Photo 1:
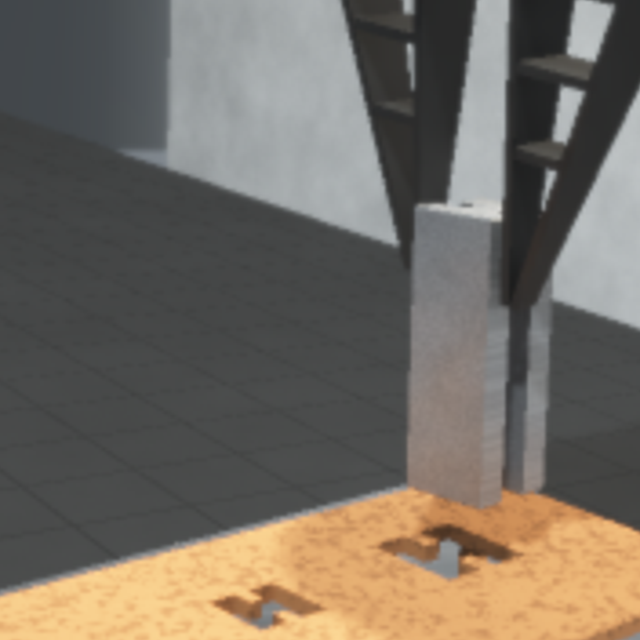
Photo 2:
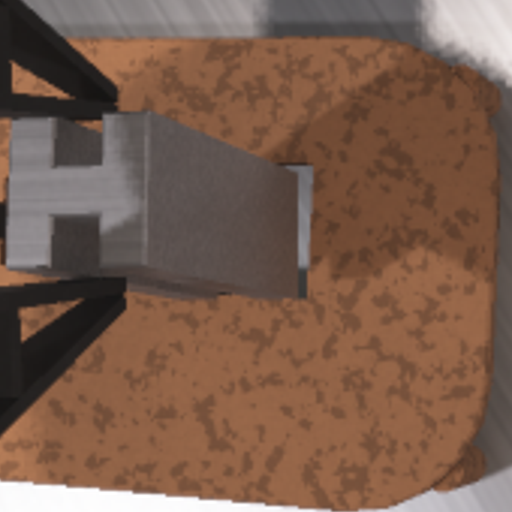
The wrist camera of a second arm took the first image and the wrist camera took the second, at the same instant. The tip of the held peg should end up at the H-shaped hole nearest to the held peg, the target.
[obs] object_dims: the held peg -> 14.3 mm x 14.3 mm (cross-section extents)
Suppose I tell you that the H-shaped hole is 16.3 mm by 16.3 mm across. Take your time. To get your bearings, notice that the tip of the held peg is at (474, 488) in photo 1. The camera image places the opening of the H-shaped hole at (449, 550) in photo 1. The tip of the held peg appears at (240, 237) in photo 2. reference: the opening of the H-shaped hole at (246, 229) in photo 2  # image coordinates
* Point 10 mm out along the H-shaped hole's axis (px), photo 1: (453, 487)
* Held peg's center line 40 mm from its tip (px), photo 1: (485, 222)
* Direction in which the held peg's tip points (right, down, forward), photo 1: [-0.04, 0.97, 0.23]
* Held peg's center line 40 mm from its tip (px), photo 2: (85, 193)
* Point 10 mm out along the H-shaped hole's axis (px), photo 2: (215, 223)
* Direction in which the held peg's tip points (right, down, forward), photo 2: [0.33, 0.14, 0.93]
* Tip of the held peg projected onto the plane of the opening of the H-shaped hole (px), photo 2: (268, 242)
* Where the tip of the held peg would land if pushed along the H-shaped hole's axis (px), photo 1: (470, 549)
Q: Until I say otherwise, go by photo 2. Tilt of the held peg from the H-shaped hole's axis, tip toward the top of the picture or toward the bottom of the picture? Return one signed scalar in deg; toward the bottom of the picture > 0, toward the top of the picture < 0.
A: 2
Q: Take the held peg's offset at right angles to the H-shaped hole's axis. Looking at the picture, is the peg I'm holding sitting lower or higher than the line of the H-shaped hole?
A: lower
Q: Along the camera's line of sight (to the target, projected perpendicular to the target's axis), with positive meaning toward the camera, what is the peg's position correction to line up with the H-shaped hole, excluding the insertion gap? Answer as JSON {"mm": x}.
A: {"mm": -3}
